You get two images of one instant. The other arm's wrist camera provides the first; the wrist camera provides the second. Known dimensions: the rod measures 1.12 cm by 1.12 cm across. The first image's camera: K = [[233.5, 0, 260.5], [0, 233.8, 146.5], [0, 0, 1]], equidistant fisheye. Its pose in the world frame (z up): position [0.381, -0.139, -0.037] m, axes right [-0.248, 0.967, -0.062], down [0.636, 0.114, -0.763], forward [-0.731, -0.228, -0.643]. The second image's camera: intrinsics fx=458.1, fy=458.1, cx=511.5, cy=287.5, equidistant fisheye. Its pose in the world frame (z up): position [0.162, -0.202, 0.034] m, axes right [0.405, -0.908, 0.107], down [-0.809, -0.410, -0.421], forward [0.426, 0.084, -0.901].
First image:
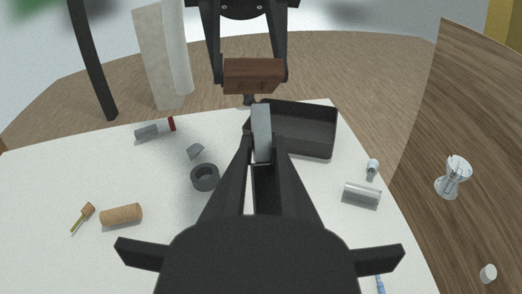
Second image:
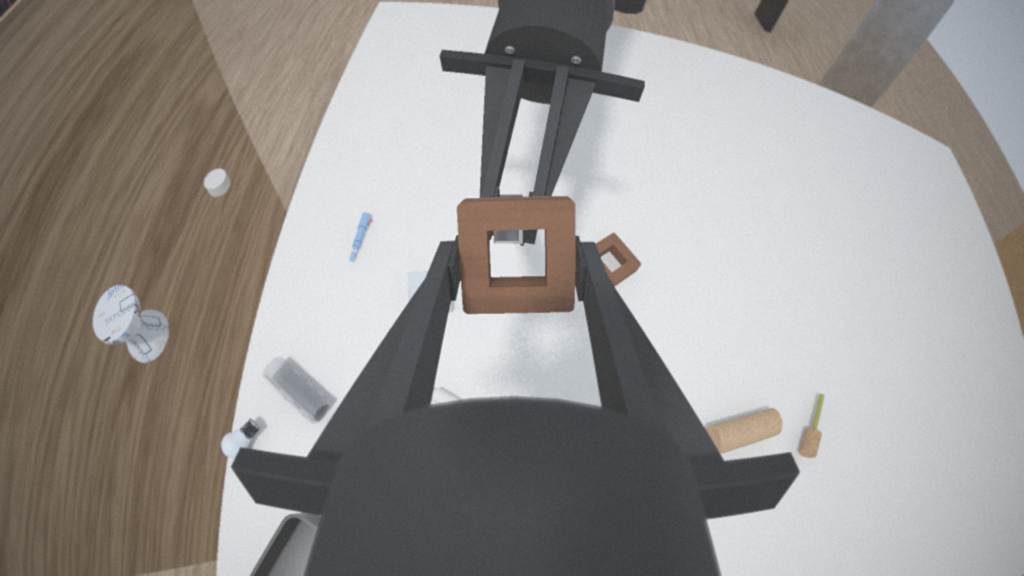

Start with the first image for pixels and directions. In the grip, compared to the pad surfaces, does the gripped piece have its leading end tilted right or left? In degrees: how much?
0°
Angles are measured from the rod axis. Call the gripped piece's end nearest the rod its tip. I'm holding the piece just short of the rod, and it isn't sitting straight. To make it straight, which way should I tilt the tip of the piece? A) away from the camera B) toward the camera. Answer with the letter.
A
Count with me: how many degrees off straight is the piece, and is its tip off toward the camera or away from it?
4 degrees, toward the camera.
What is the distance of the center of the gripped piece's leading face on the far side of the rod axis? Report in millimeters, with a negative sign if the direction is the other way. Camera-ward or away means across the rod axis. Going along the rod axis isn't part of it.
5.1
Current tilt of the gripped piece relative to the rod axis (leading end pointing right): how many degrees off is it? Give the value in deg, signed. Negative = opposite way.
0
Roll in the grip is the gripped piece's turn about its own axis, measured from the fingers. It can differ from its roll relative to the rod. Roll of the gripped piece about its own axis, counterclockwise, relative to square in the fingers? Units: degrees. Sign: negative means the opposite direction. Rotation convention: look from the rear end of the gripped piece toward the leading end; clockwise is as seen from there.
2
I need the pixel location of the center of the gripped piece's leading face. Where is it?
(251, 86)
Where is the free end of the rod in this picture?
(259, 103)
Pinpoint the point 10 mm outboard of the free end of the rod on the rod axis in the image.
(258, 88)
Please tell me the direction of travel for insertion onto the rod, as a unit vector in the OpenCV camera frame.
[0.07, 1.00, 0.01]
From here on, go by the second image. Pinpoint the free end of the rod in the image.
(507, 229)
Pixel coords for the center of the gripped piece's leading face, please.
(517, 250)
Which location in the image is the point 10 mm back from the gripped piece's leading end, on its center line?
(517, 257)
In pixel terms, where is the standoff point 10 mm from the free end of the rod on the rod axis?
(507, 233)
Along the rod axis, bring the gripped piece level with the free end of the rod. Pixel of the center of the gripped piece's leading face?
(517, 244)
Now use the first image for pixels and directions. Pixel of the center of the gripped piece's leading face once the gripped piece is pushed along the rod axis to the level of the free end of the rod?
(252, 104)
